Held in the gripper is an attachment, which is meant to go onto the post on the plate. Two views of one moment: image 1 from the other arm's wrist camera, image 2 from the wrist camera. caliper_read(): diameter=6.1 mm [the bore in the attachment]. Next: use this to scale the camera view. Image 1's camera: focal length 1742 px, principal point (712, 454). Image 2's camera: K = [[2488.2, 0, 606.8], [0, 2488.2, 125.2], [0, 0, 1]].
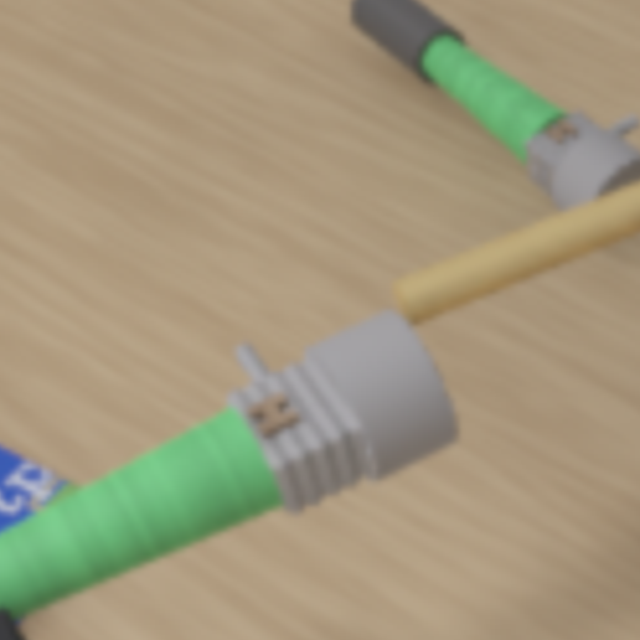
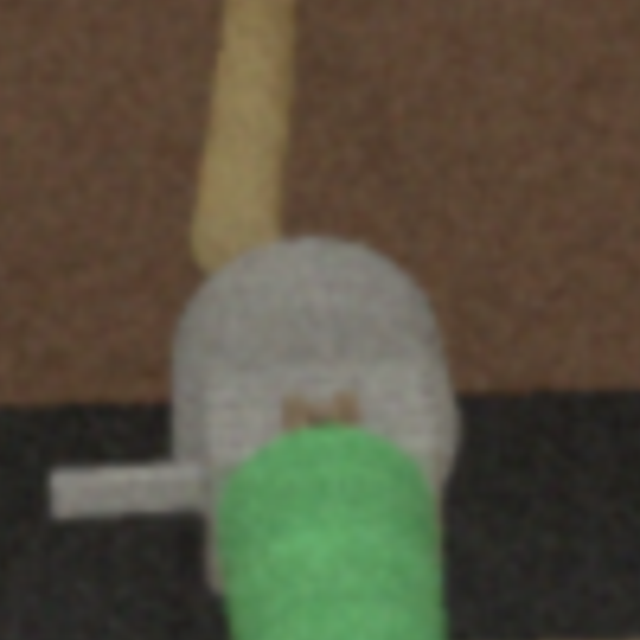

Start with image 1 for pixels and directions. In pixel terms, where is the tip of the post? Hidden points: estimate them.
(402, 304)
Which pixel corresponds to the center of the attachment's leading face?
(422, 376)
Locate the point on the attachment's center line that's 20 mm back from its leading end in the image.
(265, 452)
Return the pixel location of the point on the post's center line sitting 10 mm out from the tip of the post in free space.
(321, 337)
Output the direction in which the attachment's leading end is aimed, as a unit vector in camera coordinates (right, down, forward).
[0.83, -0.44, 0.34]
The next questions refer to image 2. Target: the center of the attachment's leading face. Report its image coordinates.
(307, 357)
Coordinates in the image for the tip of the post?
(236, 243)
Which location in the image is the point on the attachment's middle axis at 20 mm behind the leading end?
(325, 514)
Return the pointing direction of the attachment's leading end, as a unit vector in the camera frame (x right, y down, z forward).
[-0.16, -0.37, 0.92]
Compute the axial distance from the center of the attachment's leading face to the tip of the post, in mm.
0.7
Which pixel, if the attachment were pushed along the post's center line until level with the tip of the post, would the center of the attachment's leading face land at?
(307, 352)
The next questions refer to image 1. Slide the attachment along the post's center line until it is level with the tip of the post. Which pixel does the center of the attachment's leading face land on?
(428, 374)
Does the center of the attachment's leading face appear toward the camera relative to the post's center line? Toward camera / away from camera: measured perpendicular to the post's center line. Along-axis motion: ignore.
no
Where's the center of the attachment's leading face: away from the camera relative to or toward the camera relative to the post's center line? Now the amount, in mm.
2.9 mm away
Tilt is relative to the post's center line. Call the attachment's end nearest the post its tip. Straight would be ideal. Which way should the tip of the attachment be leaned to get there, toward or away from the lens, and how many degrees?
Toward the lens, 2.8°
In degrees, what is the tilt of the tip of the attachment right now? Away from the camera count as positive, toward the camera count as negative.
+2.8°
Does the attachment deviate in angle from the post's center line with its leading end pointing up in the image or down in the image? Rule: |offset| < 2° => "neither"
up
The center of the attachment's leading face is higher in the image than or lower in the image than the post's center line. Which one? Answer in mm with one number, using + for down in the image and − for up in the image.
8.5
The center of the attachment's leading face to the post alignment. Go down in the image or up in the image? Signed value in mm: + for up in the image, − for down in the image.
8.5
